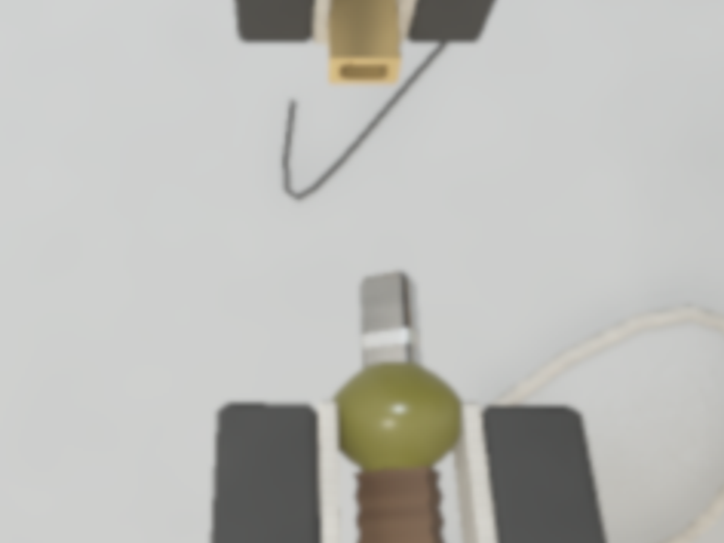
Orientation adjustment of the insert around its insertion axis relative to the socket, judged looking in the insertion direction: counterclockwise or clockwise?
clockwise
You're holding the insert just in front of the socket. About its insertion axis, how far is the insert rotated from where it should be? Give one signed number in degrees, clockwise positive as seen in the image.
-28°
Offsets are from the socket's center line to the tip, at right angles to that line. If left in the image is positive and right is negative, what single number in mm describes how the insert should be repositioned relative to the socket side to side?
+1.7 mm
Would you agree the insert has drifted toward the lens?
Yes
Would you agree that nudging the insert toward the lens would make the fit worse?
Yes
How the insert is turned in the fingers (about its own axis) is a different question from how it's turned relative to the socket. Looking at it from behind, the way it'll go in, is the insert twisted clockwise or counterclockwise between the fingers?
counterclockwise
